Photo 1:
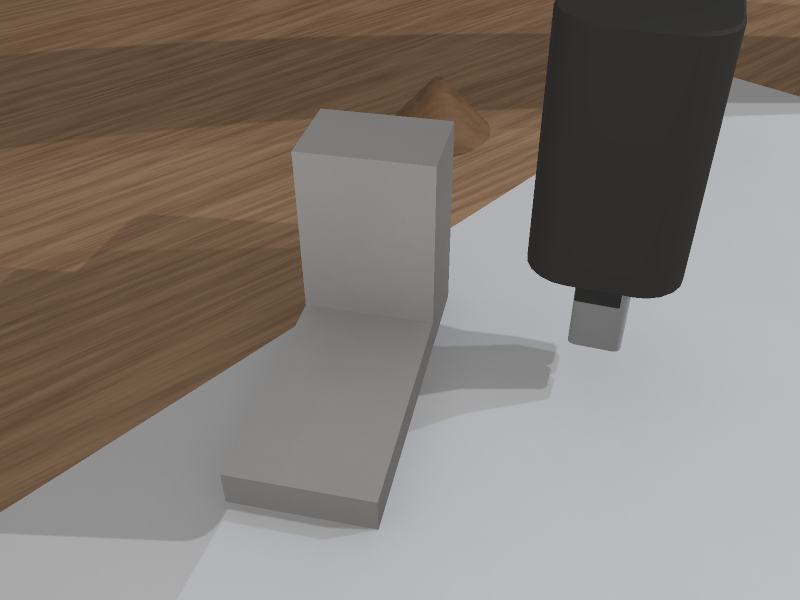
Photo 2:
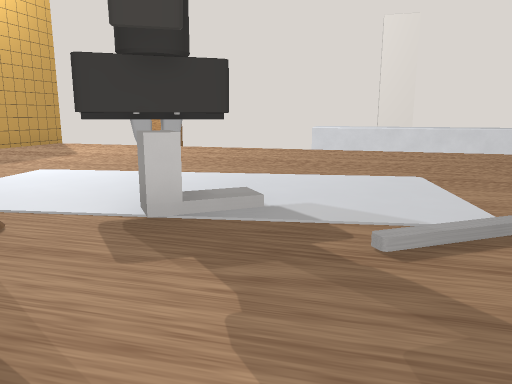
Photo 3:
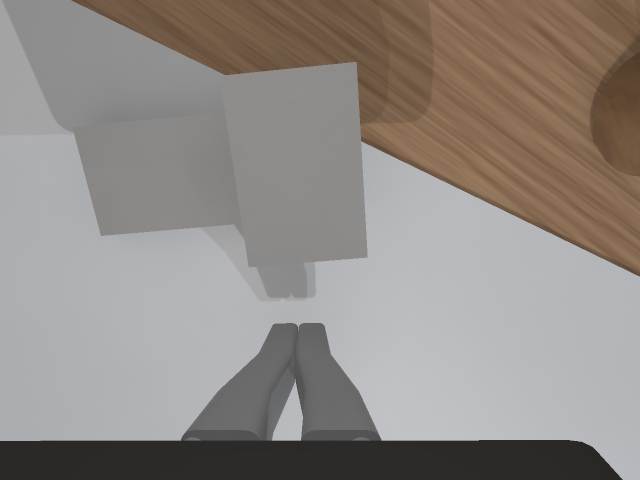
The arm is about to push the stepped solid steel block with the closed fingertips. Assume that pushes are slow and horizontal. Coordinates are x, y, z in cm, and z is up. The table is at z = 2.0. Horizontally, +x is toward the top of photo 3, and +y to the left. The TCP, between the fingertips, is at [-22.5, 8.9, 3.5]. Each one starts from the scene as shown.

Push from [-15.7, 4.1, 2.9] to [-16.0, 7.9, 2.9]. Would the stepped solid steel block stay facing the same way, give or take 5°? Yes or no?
Yes

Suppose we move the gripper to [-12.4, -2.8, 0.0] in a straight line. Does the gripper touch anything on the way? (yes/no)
yes

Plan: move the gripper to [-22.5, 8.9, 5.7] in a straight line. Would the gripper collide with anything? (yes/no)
no

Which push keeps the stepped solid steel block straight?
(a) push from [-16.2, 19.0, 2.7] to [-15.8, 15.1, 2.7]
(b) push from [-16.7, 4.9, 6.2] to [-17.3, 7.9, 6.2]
(a)

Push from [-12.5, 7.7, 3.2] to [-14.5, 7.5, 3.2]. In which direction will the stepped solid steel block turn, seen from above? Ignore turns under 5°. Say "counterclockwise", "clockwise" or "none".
clockwise

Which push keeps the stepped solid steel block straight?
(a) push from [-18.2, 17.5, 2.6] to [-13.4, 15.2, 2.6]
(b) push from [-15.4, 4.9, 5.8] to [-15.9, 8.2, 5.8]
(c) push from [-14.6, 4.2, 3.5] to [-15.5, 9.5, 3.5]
(b)

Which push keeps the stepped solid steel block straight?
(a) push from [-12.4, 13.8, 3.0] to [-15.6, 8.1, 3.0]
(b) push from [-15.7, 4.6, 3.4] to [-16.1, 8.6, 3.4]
(b)
